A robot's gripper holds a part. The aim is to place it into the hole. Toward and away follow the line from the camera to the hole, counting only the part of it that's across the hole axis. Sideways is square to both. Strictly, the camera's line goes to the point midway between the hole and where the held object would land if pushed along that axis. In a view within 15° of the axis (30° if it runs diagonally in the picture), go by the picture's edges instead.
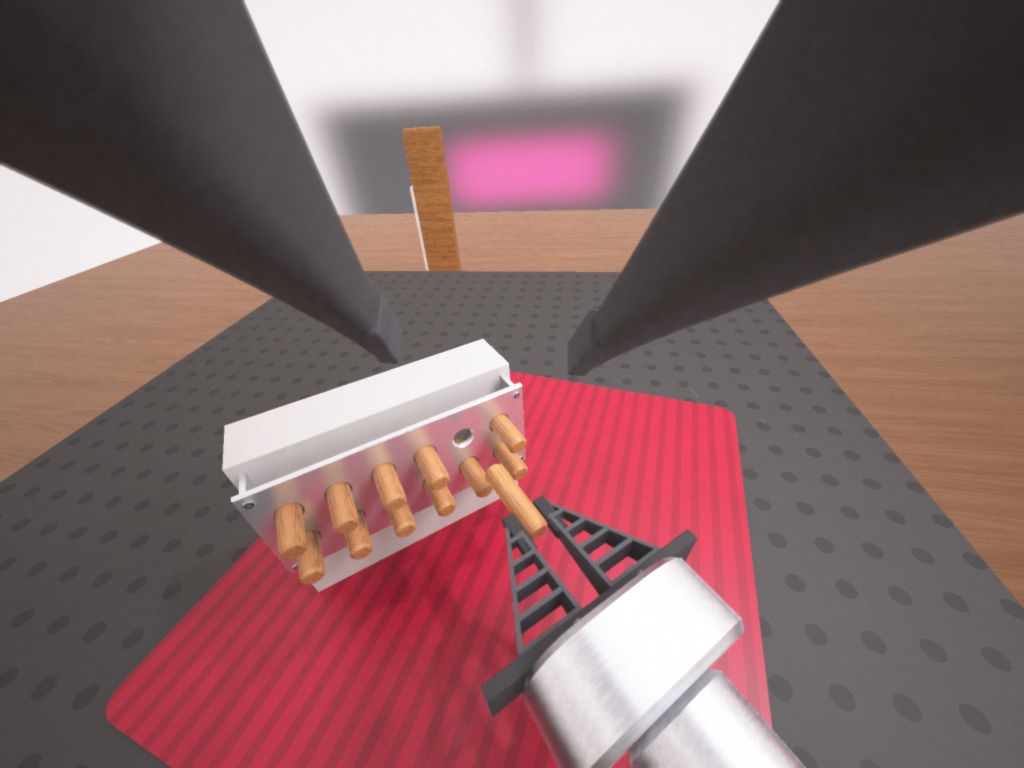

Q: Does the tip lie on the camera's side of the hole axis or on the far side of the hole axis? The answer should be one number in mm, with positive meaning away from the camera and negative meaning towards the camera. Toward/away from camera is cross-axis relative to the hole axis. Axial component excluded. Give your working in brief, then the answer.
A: Tip at [493, 470], hole at [463, 437]
Gap along the axis ≈ 29.0 mm
Pushed straight in, it lands at [472, 440]
Its miss has a component of 7.7 px away from the camera
Scale that way ≈ 1.03 px/mm
Offset = 7.7 / 1.03 = 7.5 mm
Answer: 7.5

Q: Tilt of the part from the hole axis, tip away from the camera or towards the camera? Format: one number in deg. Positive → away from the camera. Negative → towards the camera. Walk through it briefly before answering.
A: Tip at [493, 470]
30 mm back along its center line: [519, 506]
If it were straight, that would be at [518, 505]
The difference has a component of 1.2 px away from the camera
At about 0.95 px/mm, that's 1.2 / 0.95 = 1.3 mm
Its back end leans asin(1.3 / 30) = 2° that way, so its tip points towards the camera
Answer: -2

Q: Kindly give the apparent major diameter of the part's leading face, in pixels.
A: 15

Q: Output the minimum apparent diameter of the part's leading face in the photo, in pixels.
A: 9

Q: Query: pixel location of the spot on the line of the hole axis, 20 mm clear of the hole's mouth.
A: [477, 457]

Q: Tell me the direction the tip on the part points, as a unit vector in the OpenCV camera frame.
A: [-0.53, -0.52, 0.67]

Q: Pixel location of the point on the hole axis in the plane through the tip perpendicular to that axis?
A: [483, 467]
